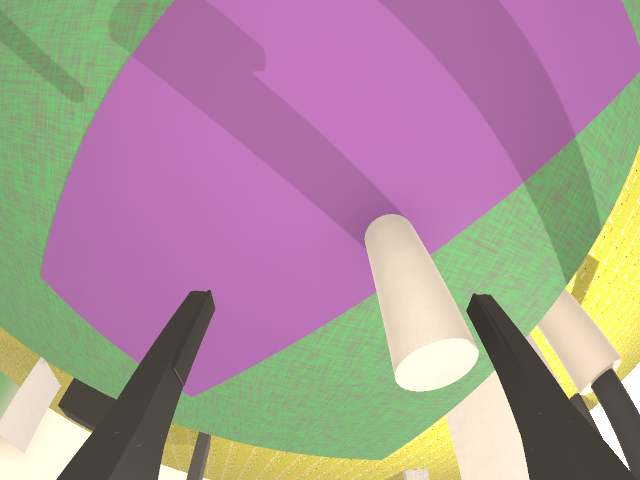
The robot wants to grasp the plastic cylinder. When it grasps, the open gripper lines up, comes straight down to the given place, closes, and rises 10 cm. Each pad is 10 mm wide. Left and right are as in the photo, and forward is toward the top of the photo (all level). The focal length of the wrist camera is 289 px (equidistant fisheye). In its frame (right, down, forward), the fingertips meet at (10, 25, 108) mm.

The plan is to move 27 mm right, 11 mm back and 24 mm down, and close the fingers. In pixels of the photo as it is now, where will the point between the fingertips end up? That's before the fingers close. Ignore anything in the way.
(397, 287)

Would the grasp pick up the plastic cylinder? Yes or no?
Yes

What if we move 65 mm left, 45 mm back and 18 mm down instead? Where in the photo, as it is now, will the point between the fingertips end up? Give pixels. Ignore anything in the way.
(221, 340)

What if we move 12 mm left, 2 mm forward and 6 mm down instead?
(314, 291)

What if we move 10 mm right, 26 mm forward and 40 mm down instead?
(364, 202)

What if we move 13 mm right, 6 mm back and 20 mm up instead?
(384, 354)

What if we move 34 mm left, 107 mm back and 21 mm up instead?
(279, 451)

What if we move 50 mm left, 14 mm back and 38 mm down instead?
(245, 274)

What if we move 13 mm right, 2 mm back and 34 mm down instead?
(368, 260)
